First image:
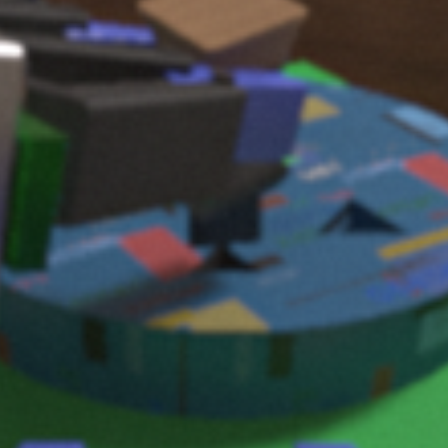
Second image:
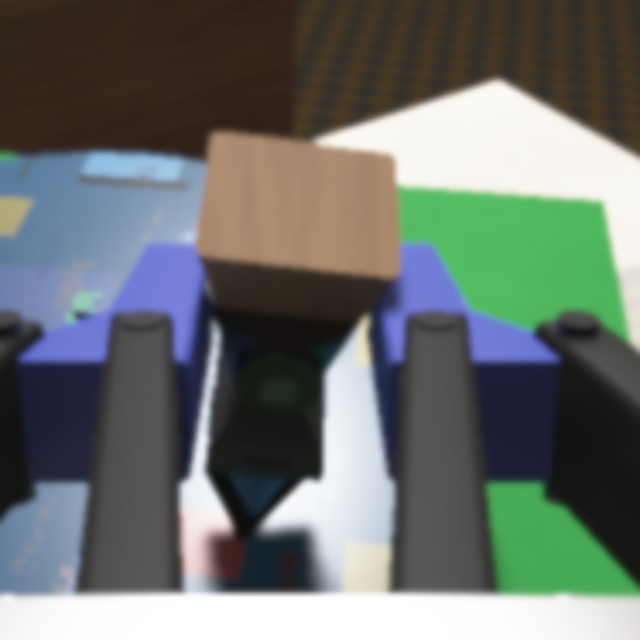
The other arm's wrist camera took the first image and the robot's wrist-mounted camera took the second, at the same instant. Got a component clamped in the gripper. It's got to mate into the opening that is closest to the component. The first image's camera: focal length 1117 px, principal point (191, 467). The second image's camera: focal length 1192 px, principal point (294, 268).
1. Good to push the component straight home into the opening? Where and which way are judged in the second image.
Not yet. Tilt the component's upper end 6 degrees left and 8 degrees away from the camera, pivoting on its tip. Roll it 5 degrees clockwise, as seen from its upper end. Shift the component 1.2 mm left and 1.9 mm away from the camera. Then push it straight in.
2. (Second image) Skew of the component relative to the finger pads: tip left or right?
Left
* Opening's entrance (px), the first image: (223, 261)
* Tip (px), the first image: (222, 233)
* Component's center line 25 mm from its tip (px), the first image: (221, 136)
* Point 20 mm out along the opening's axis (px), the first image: (226, 181)
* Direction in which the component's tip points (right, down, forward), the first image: [0.02, 0.66, 0.75]
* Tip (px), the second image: (258, 467)
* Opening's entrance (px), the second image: (250, 496)
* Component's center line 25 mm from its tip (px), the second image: (276, 356)
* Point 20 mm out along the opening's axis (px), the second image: (250, 401)
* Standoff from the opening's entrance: 8.3 mm
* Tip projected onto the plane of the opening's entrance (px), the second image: (258, 505)
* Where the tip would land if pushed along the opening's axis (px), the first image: (220, 265)
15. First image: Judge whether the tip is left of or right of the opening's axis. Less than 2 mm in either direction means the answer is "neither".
neither
